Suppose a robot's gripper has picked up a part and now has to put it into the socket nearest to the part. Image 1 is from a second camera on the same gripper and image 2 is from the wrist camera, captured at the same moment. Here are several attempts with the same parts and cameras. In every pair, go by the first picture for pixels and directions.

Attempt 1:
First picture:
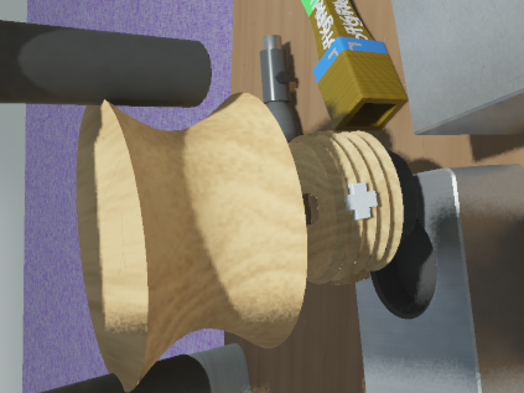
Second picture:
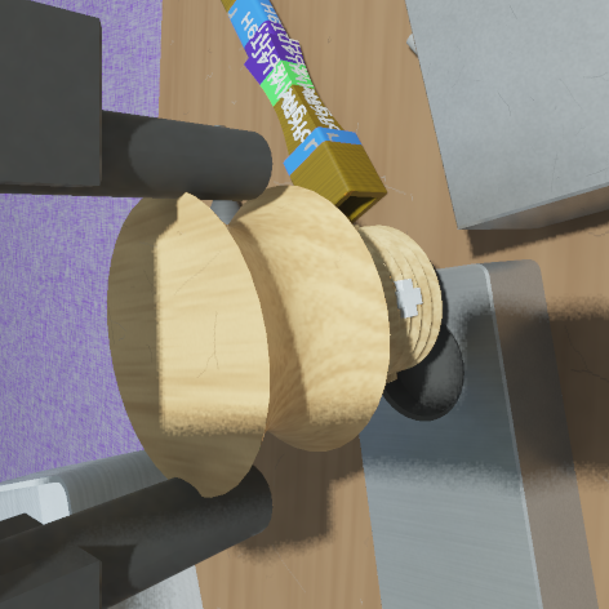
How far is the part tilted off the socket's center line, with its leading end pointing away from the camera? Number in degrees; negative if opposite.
-3.9
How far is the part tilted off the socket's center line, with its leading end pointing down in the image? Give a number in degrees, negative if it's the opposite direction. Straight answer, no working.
-2.8
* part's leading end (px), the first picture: (390, 196)
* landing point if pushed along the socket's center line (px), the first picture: (397, 195)

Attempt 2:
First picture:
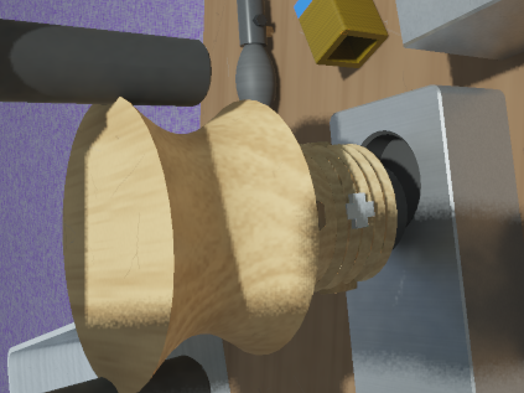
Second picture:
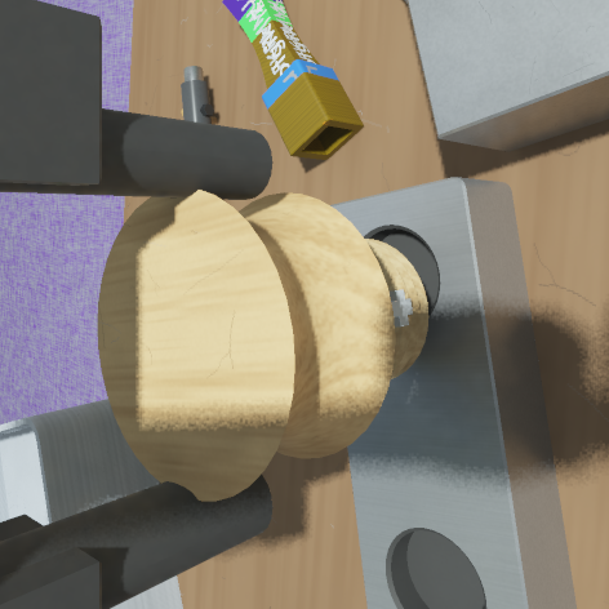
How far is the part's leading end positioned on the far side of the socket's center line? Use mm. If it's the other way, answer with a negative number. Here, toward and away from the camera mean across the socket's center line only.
+1.1
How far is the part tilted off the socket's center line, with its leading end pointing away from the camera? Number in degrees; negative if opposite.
0.0
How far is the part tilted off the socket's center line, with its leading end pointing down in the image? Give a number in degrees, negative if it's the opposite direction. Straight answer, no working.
0.0
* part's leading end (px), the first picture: (377, 208)
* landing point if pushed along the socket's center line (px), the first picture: (384, 208)

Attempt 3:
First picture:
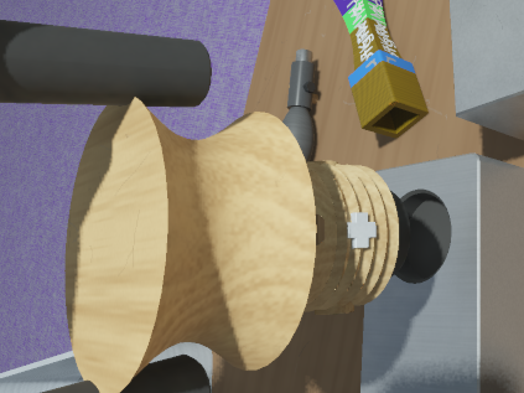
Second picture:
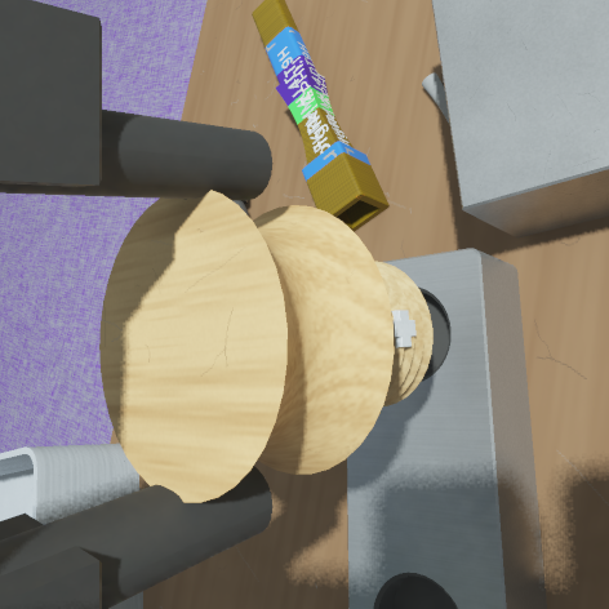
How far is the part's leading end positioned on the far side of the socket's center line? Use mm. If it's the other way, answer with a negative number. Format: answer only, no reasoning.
-9.0
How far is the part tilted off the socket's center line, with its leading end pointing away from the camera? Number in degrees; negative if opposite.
-3.4
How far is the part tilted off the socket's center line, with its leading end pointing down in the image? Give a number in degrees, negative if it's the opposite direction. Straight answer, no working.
-6.5
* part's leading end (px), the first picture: (381, 233)
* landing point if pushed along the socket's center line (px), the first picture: (438, 240)

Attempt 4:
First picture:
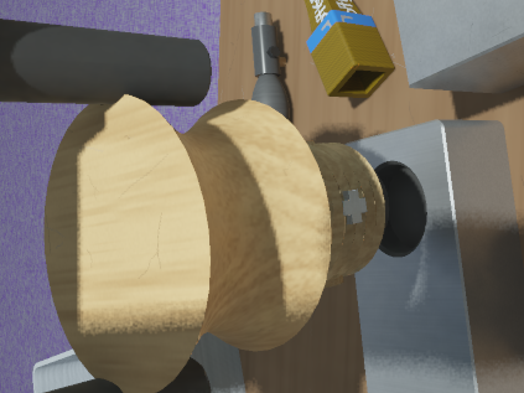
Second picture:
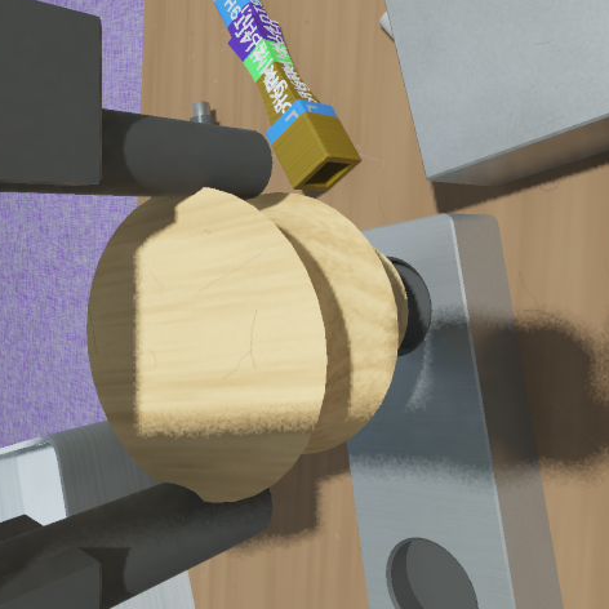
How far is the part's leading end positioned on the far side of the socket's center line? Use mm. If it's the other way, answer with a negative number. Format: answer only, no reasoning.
-0.8
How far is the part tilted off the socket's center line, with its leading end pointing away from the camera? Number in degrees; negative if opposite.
+9.8
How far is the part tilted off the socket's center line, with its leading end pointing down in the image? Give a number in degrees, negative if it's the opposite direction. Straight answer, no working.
-1.8
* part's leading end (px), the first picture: (356, 205)
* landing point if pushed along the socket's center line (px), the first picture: (394, 201)

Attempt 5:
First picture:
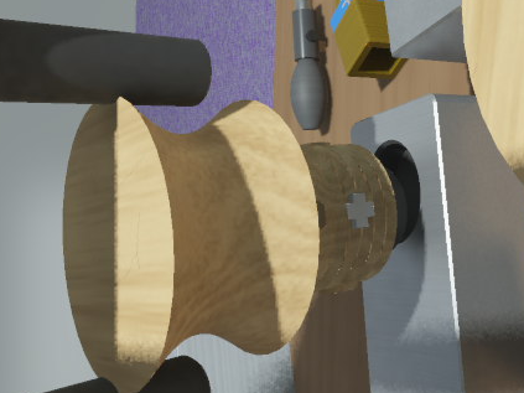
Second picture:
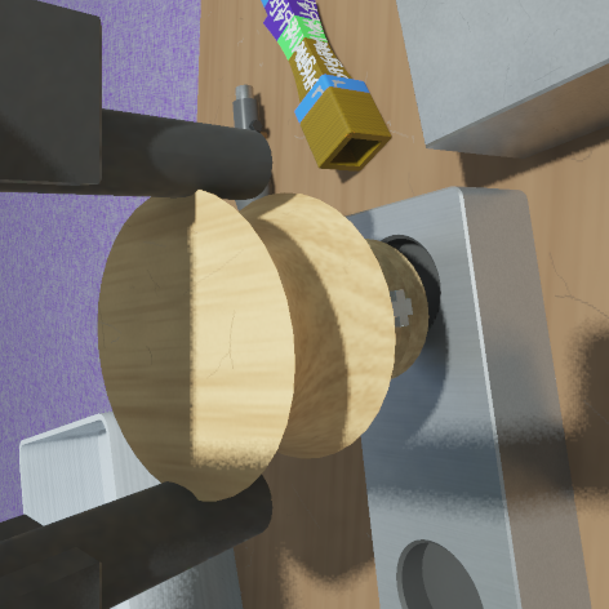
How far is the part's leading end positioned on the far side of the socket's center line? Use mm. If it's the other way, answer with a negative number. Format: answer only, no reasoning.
+0.7
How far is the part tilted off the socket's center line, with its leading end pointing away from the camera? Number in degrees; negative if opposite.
+11.1
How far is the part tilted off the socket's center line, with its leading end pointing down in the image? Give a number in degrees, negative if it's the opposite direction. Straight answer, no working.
-1.7
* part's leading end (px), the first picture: (377, 208)
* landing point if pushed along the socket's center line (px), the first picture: (391, 207)
